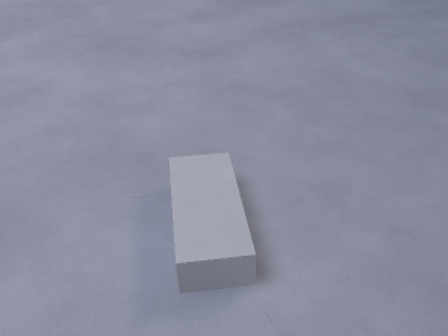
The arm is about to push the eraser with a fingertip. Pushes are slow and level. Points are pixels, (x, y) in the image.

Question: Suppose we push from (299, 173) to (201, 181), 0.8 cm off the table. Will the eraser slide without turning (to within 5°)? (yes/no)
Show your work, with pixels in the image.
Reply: In the image, it goes mostly left.
The center of mass is at (207, 213).
The push's line passes above the center of mass.
Pushing left, above the center of mass, turns it counterclockwise.
Answer: no
